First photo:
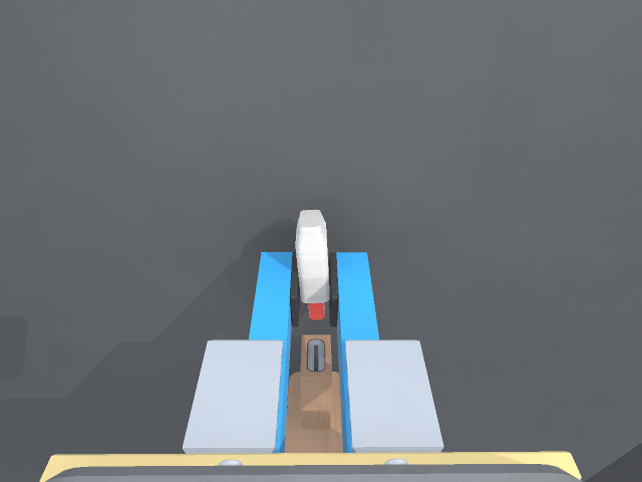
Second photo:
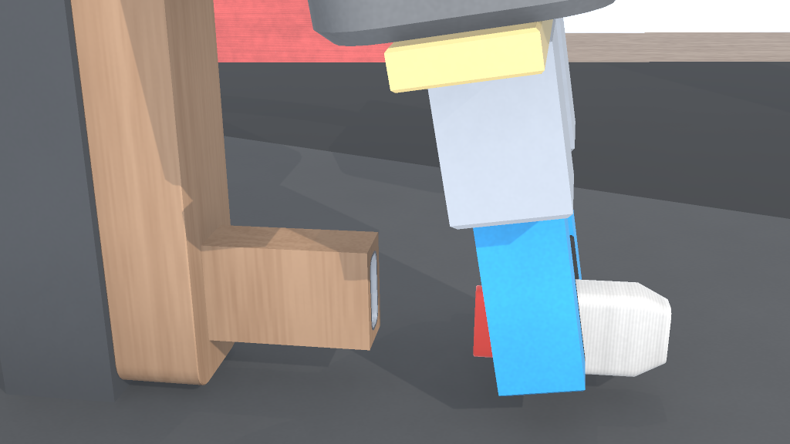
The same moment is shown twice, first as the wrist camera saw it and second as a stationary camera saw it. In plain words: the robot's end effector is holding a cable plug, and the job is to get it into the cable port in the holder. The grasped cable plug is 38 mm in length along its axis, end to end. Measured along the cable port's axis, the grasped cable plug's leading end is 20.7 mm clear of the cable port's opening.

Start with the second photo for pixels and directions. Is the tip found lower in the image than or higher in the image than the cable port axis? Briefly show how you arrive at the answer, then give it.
Tip at (474, 321), cable port at (374, 290)
Gap along the axis ≈ 20.7 mm
Pushed straight in, it lands at (374, 315)
Its miss has a component of 24.6 px toward the bottom of the picture
Scale that way ≈ 4.88 px/mm
Offset = 24.6 / 4.88 = 5.0 mm
=> lower

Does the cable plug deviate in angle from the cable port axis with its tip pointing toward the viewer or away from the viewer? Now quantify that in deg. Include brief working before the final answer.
If it were straight, the cable plug would be seen about 85° from end-on
It's seen about 89° from end-on
Its back end leans 89 - 85 = 4° away from the viewer, so its tip points toward the viewer
=> toward, 4°

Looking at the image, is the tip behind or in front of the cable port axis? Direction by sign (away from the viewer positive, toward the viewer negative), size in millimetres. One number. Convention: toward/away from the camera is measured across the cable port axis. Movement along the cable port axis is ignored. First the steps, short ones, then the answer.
The second photo: tip at (474, 321), cable port at (374, 290)
The first photo: tip at (316, 306), cable port at (316, 354)
Let g be the gap along the axis, d the offset away from the second photo's camera, and s the offset downward in the second photo
s ≈ 5.0 mm
In the second photo it looks 20.7 mm out along the axis: 0.98 g + 0.18 d = 20.7
In the first photo it looks 0.2 mm across the axis (right is positive): -0.91 d + 0.41 s = 0.2
Solving: g = 20.7 mm, d = 2.0 mm
=> 2.0

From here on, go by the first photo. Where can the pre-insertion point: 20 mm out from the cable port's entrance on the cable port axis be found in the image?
(316, 318)

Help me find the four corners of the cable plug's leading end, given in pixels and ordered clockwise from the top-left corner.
(309, 294), (323, 293), (324, 319), (309, 320)

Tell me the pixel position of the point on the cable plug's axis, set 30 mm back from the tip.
(311, 239)

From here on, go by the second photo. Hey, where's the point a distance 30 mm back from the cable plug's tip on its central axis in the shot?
(624, 328)

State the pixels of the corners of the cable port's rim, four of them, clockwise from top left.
(376, 249), (377, 318), (372, 331), (370, 261)

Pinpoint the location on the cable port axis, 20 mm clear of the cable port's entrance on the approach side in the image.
(471, 295)

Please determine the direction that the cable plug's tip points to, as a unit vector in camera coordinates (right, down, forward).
[-0.99, -0.04, 0.09]

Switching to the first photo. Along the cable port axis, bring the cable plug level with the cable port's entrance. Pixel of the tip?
(316, 344)
